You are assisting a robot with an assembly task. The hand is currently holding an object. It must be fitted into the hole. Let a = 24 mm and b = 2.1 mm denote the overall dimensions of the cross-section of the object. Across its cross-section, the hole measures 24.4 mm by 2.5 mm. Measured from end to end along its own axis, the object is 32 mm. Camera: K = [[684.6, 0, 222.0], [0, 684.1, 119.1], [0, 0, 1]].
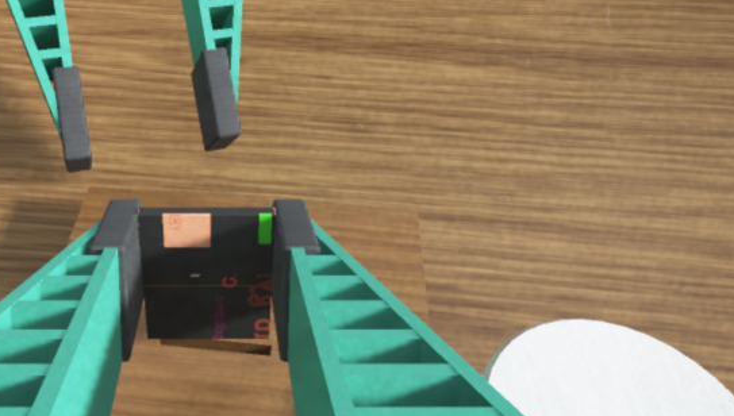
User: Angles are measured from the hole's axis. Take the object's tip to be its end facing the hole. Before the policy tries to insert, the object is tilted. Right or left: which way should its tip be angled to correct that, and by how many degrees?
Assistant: Right, 2 degrees

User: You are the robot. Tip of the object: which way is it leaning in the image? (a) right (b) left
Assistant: b

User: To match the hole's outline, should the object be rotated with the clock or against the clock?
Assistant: with

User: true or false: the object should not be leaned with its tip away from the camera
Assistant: false

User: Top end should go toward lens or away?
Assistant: toward

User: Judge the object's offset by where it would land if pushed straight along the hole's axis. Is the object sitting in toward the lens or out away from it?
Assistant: in

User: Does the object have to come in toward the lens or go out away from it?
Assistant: out

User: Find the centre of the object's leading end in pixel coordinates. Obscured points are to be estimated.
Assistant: (208, 335)

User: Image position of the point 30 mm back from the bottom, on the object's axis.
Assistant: (206, 219)

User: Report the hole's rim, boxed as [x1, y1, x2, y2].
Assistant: [156, 333, 271, 356]

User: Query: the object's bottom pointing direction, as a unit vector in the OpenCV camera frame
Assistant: [0.00, 0.85, 0.53]

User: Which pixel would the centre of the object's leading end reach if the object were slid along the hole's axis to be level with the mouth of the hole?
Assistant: (210, 361)

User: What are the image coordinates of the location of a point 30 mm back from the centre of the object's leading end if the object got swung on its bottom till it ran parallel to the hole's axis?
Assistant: (200, 237)

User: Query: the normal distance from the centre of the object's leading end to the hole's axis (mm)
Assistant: 4.0 mm
